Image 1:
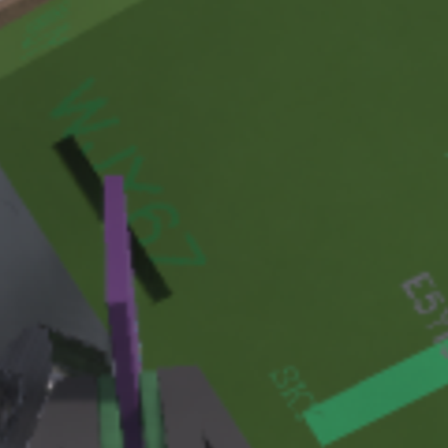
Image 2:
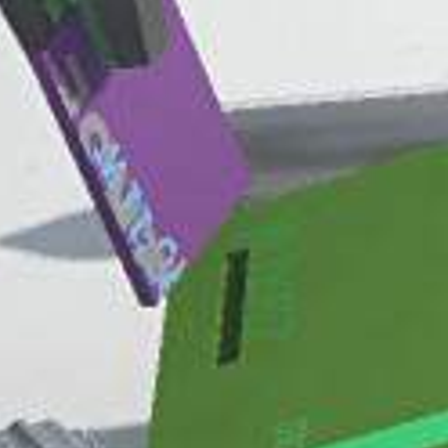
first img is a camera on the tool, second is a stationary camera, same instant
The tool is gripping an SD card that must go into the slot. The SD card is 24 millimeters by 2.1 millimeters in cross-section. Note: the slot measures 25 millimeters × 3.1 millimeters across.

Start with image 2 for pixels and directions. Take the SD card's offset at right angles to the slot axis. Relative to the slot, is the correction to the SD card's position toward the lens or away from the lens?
Away from the lens
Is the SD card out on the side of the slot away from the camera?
No
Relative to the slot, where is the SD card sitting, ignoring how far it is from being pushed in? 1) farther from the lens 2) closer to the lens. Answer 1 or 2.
2
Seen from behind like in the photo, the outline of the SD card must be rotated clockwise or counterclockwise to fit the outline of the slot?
counterclockwise
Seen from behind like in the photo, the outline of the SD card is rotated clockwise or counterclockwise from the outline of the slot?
clockwise
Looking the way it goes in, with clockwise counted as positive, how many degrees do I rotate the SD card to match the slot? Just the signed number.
-25
